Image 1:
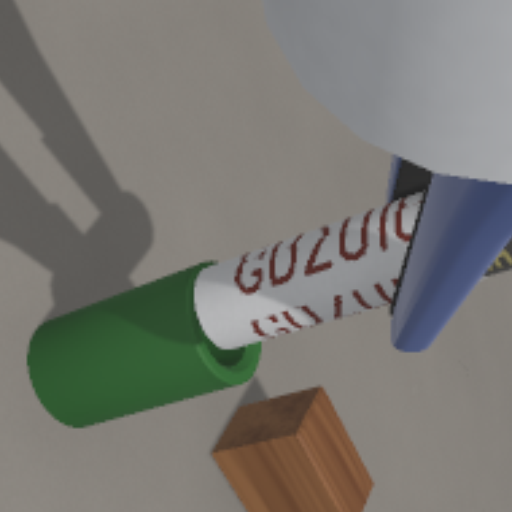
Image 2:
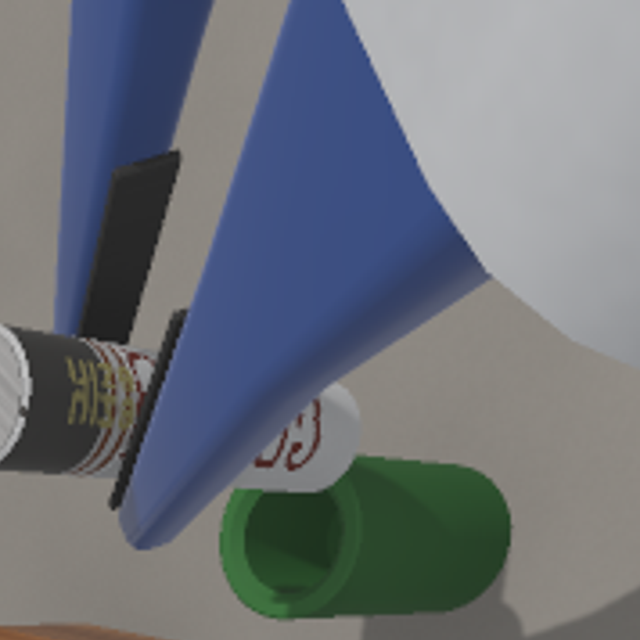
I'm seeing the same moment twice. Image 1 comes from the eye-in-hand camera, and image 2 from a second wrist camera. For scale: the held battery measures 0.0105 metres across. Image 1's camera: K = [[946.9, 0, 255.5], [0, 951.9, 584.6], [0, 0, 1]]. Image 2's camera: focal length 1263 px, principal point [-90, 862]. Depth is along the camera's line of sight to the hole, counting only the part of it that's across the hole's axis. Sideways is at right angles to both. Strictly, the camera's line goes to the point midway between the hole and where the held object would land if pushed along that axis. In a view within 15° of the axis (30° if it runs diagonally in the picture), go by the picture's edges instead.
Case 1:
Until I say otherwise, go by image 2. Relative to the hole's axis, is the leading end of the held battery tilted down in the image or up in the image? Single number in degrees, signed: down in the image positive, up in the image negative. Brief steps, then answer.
Leading end at [314, 437]
30 mm back along its center line: [104, 411]
If it were straight, that would be at [107, 414]
The difference has a component of 2.6 px up in the image
At about 12.85 px/mm, that's 2.6 / 12.85 = 0.2 mm
Its rear end leans asin(0.2 / 30) = 0° that way
=> 0
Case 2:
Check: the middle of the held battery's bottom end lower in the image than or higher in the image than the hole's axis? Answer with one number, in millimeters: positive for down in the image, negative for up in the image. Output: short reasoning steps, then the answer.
Leading end at [314, 437], hole at [284, 535]
Gap along the axis ≈ 6.7 mm
Pushed straight in, it lands at [353, 441]
Its miss has a component of 99.0 px up in the image
Scale that way ≈ 10.14 px/mm
Offset = 99.0 / 10.14 = 9.8 mm
=> -9.8
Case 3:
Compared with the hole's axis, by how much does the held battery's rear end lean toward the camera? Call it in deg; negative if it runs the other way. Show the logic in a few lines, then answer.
If it were straight, the held battery would be seen about 34° from end-on
It's seen about 35° from end-on
Its rear end leans 35 - 34 = 1° away from the camera, so its leading end points toward the camera
=> -1
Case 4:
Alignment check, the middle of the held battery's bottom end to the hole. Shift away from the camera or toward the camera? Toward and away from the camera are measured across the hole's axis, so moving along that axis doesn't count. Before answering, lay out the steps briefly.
Image 2: leading end at [314, 437], hole at [284, 535]
Image 1: leading end at [217, 309], hole at [227, 322]
Let g be the gap along the axis, d the offset away from image 2's camera, and s the offset downward in image 2
s ≈ -9.8 mm
In image 2 it looks -1.9 mm out along the axis: 0.57 g + 0.82 d + 0.05 s = -1.9
In image 1 it looks -0.7 mm out along the axis: 0.83 g + 0.22 d + 0.51 s = -0.7
Solving: g = 6.9 mm, d = -6.5 mm
=> away
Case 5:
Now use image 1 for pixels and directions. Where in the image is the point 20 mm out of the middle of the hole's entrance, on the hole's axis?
[349, 283]
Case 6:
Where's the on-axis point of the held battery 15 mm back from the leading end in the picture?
[316, 277]
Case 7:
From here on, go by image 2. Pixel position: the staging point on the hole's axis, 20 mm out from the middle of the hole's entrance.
[163, 532]
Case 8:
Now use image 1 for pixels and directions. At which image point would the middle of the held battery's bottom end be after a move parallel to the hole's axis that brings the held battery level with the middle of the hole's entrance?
[177, 322]
